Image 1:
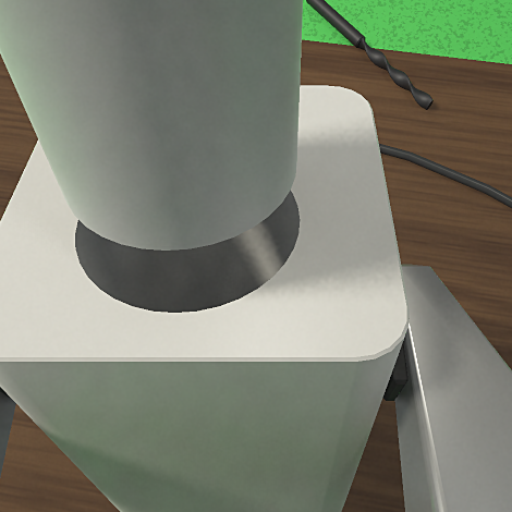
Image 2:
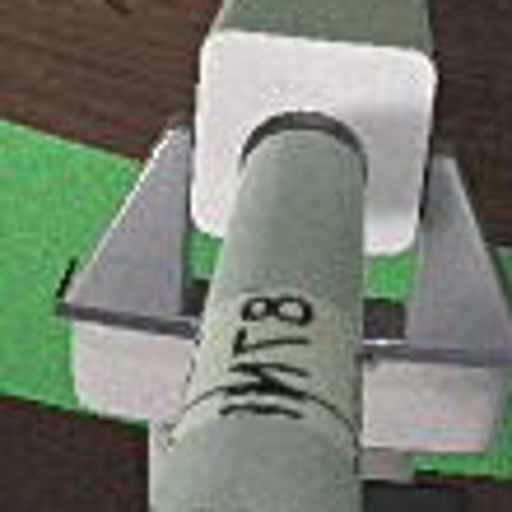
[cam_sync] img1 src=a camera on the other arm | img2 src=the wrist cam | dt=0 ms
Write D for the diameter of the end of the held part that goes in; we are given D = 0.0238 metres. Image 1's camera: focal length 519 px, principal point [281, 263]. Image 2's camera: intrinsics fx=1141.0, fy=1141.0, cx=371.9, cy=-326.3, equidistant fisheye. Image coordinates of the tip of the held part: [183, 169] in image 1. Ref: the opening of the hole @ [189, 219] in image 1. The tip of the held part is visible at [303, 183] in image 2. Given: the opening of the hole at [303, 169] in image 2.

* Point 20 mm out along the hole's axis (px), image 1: [156, 57]
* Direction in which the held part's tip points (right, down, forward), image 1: [0.00, 0.63, 0.78]
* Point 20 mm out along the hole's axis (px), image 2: [296, 213]
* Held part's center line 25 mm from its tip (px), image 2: [294, 243]
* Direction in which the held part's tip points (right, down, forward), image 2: [0.00, 0.00, 1.00]
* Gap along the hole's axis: 7.3 mm
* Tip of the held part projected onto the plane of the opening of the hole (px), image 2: [305, 167]
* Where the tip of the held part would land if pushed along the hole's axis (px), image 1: [192, 217]
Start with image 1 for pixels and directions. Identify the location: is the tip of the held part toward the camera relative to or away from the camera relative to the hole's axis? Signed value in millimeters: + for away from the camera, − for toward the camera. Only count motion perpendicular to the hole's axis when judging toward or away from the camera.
+0.2
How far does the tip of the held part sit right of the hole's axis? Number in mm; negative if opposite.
+0.4
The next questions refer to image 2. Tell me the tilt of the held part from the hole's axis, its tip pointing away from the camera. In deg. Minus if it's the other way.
0
